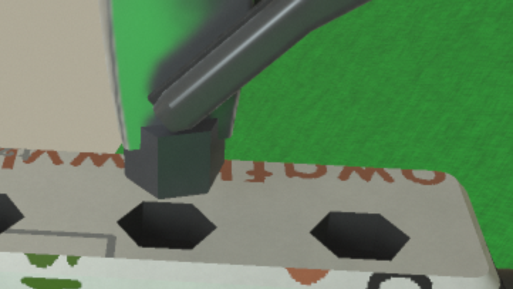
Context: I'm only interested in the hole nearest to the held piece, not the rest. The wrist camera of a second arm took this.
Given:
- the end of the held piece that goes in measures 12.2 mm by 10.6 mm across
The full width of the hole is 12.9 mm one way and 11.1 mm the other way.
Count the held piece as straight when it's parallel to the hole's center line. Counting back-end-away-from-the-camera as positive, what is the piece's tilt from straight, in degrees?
-6 degrees

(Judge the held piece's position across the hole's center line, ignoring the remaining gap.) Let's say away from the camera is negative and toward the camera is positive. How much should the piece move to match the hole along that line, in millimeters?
-2 mm

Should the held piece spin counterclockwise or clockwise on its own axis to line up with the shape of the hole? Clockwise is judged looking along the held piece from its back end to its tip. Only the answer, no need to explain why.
clockwise

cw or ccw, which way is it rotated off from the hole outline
ccw

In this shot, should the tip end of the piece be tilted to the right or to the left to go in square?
It should be tilted to the left.

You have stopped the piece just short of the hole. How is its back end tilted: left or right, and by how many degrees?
Left, 3°

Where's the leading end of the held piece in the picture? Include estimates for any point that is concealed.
[174, 172]

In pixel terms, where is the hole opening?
[166, 224]

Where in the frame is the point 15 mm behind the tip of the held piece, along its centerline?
[174, 59]

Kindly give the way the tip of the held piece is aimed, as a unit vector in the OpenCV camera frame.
[0.02, 0.72, 0.69]

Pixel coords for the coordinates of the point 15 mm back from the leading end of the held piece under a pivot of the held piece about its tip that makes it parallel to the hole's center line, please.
[182, 53]

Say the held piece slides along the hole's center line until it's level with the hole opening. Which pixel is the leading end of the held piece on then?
[171, 232]
